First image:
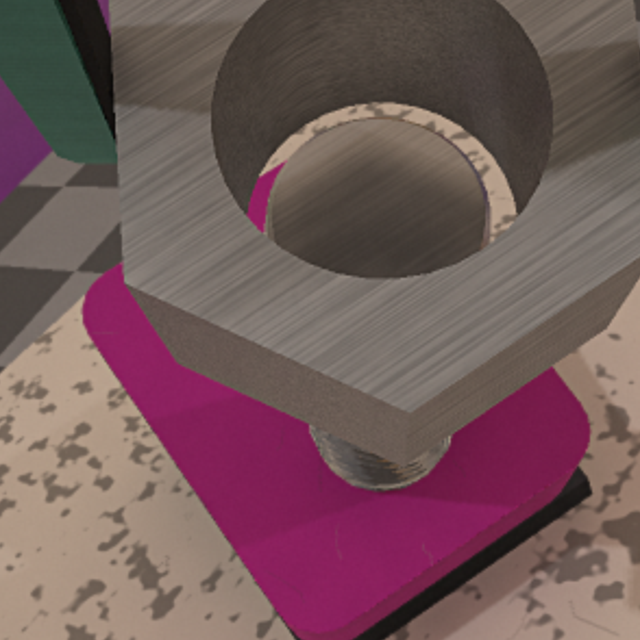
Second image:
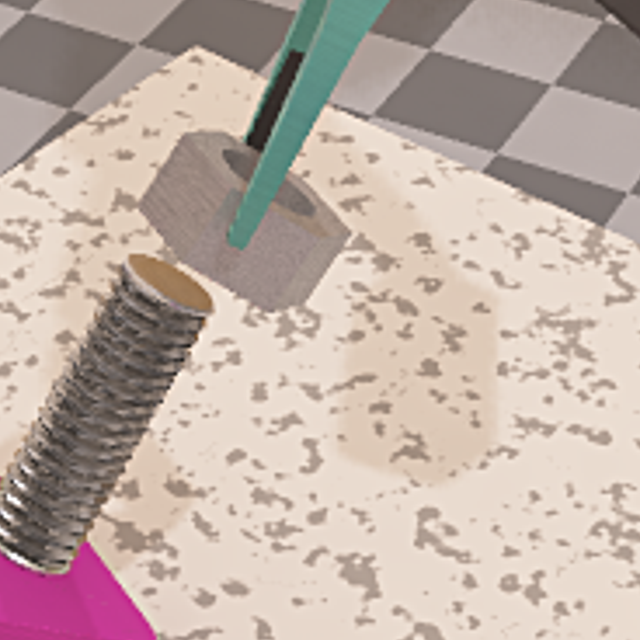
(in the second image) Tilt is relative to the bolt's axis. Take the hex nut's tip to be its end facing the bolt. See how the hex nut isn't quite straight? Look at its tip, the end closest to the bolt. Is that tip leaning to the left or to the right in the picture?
Left

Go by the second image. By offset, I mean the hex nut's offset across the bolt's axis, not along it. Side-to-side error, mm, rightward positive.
6.8 mm

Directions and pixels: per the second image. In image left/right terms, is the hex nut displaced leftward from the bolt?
No

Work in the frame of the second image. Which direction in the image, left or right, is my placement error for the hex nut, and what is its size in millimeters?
Right, 6.8 mm
